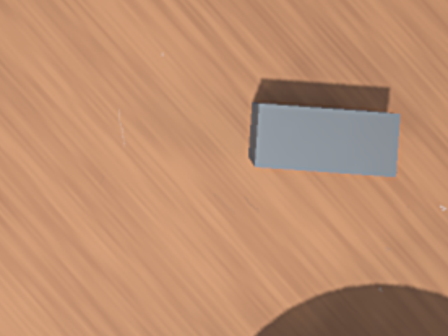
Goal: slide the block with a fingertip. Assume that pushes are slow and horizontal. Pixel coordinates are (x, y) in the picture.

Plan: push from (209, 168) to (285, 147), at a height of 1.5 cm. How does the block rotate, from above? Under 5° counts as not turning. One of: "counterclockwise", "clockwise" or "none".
none
